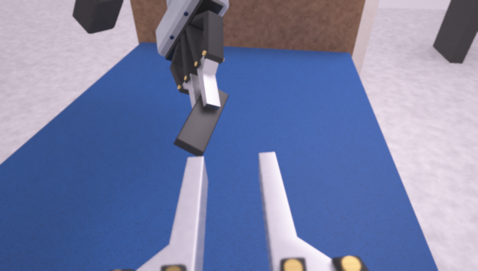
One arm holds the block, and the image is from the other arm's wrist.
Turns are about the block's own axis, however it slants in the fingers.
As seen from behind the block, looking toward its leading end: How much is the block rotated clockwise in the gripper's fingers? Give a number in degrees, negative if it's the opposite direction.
9
